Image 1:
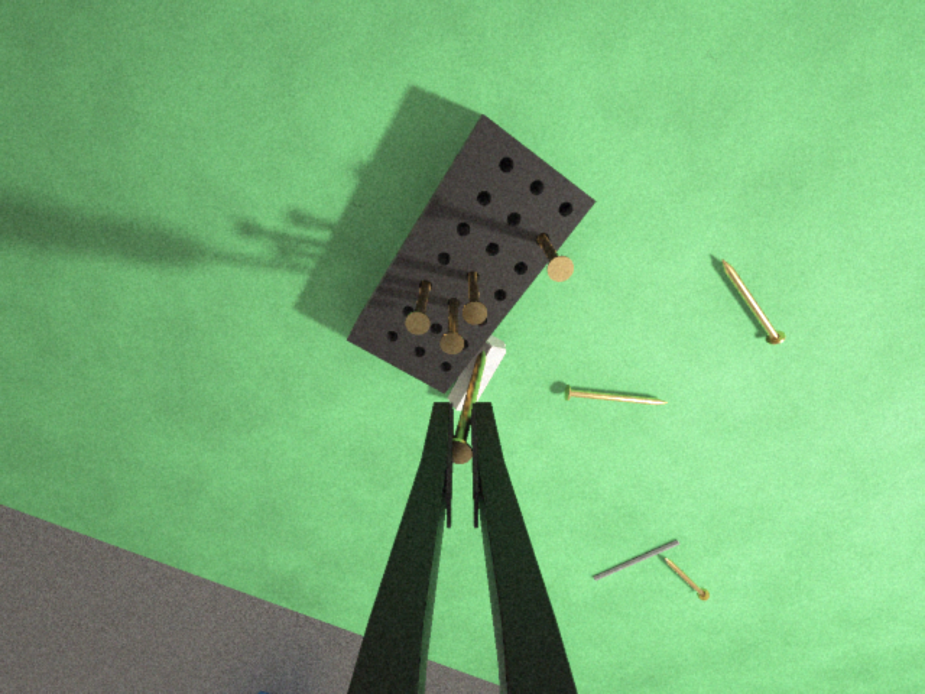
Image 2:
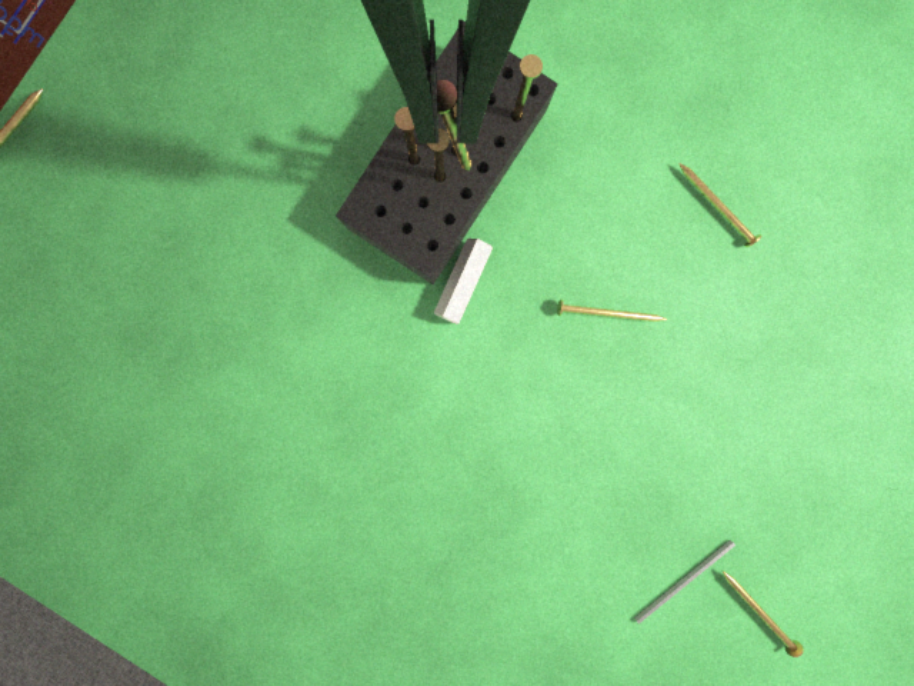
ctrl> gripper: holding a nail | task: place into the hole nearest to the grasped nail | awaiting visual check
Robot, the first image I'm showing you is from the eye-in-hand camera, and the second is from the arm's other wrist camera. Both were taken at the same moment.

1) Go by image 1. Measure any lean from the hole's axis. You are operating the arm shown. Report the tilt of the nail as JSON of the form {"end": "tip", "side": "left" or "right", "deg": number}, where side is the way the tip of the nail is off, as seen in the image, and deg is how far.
{"end": "tip", "side": "right", "deg": 10}
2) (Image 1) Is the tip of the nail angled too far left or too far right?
Too far right
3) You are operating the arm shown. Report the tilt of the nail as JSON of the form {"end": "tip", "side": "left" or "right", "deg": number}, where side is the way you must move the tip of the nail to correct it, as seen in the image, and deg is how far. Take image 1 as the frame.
{"end": "tip", "side": "left", "deg": 10}
